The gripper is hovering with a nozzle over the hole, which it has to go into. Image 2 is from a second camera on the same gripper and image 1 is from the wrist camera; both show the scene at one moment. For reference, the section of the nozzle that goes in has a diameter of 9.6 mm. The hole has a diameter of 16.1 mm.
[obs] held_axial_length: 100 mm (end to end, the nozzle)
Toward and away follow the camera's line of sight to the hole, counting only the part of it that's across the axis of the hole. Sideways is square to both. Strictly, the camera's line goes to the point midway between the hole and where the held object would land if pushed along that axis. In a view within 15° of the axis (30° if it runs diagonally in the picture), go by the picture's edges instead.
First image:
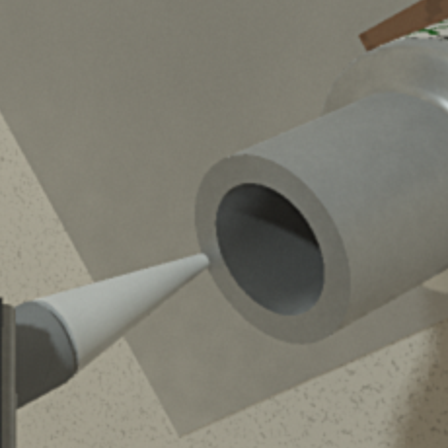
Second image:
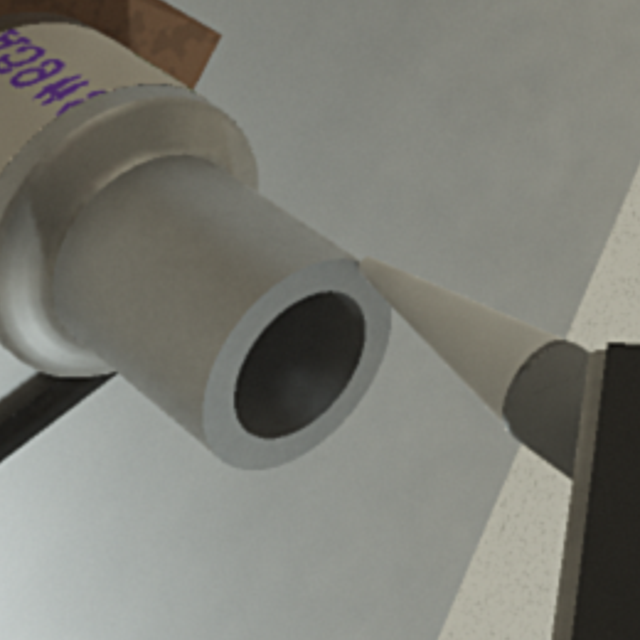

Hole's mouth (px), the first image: [267, 249]
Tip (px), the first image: [203, 260]
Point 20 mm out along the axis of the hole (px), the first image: [139, 312]
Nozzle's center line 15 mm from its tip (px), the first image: [114, 306]
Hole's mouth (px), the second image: [302, 365]
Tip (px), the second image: [365, 265]
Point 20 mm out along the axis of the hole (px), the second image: [440, 468]
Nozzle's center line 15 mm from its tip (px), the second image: [467, 335]
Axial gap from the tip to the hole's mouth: 0.2 mm
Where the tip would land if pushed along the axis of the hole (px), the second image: [364, 264]
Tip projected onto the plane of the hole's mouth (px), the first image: [204, 260]

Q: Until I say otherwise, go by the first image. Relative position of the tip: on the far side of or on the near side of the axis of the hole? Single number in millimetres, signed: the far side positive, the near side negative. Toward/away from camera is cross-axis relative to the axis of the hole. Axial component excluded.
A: 11.2

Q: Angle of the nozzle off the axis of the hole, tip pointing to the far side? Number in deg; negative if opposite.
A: 1

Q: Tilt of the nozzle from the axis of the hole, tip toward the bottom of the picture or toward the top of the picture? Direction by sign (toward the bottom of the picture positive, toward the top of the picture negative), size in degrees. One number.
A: -1
